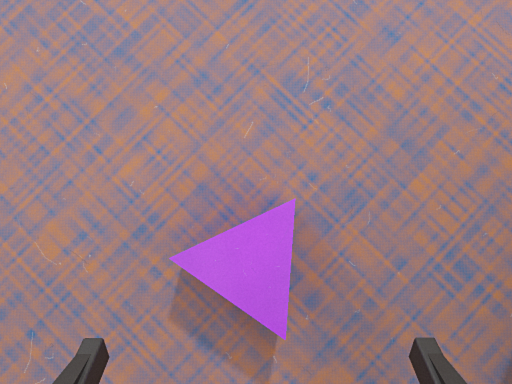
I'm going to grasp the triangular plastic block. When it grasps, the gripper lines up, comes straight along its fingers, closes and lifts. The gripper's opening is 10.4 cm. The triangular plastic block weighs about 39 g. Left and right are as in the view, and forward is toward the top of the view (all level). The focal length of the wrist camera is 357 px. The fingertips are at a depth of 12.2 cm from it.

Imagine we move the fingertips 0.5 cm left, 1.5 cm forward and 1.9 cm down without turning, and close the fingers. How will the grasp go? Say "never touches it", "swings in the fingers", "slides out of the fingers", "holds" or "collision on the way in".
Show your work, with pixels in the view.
Open fingertips: (115, 291) and (375, 291)
Their height above the table: 3.0 cm
Way in: clear.
The fingers overlap it by 0.5 cm from their tips.
They meet a corner or a slope.
That's too steep for friction to hold.
Answer: slides out of the fingers
